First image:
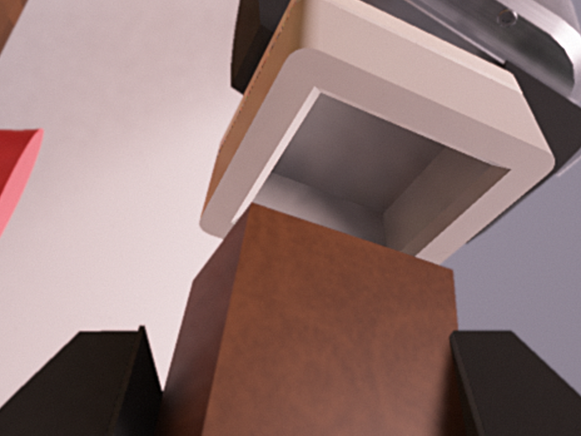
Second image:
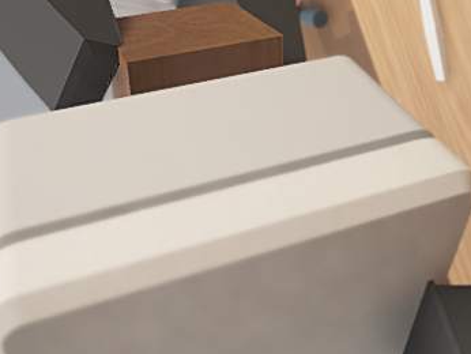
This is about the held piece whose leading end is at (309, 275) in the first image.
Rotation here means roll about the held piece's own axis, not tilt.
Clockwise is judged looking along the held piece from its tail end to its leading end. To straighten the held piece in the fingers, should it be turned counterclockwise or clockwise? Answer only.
Counterclockwise
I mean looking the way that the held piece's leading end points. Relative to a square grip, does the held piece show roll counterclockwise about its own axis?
No
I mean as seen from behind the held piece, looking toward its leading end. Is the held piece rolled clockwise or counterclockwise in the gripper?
Clockwise
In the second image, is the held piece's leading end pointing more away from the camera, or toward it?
Toward
